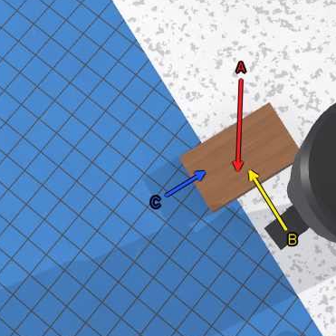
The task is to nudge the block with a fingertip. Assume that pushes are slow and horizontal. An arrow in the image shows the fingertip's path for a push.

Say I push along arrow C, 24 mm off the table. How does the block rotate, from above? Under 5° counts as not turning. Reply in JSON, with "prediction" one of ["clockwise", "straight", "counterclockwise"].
{"prediction": "straight"}
